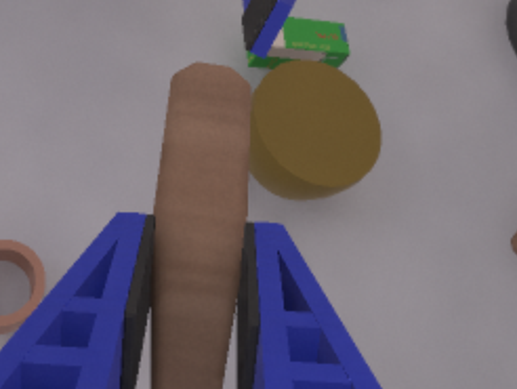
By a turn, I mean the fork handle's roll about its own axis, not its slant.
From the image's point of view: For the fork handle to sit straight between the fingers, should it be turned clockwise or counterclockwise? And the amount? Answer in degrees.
6° counterclockwise
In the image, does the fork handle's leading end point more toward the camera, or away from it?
away
